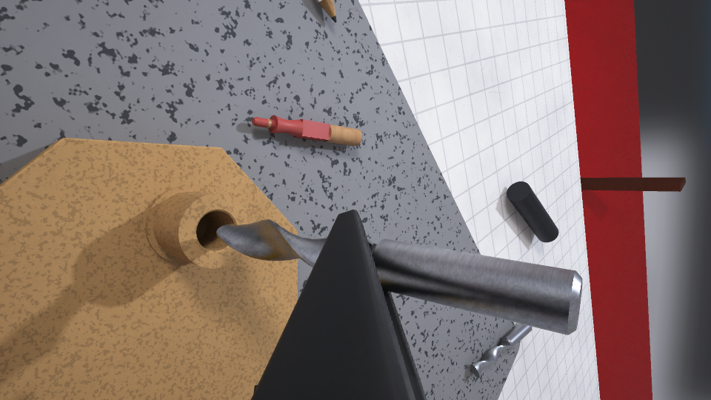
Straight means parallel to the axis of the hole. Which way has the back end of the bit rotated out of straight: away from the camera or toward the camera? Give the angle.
Away from the camera, 15°

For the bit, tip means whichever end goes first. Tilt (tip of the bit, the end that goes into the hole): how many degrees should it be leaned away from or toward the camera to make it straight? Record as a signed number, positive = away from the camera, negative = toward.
15°
